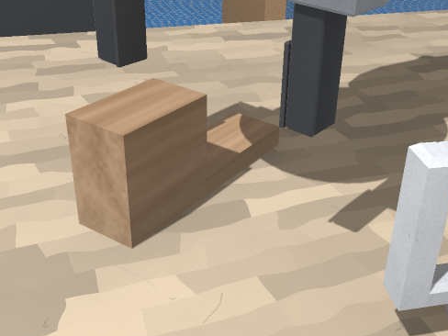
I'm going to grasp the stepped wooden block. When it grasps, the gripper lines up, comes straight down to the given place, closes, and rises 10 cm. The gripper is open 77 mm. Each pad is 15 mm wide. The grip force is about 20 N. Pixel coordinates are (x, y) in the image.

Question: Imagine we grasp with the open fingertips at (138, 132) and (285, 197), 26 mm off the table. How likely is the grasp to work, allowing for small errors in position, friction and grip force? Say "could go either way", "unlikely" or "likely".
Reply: could go either way
